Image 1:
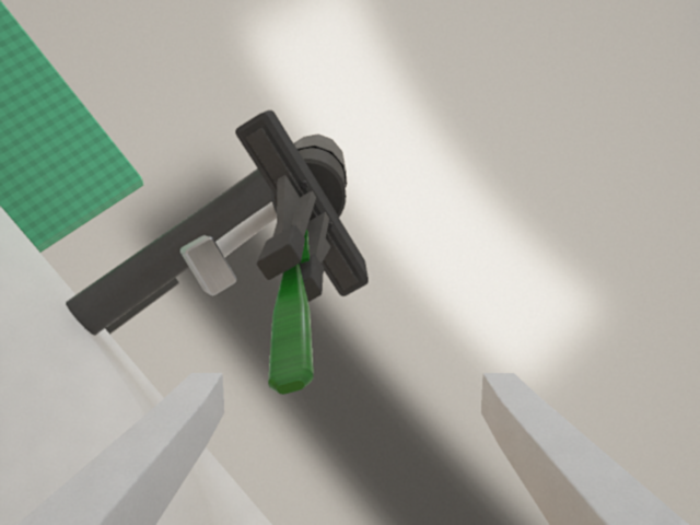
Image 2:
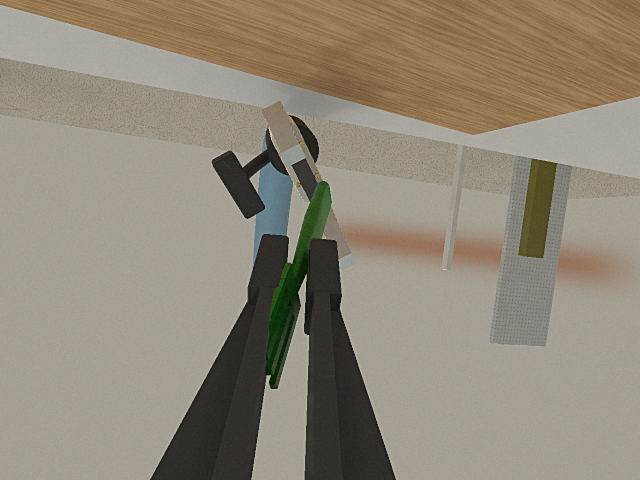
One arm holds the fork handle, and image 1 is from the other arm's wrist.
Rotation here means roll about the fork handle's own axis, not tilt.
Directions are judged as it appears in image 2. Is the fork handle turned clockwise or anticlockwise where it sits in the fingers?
anticlockwise

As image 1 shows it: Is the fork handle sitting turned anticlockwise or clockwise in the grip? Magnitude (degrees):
15 deg clockwise
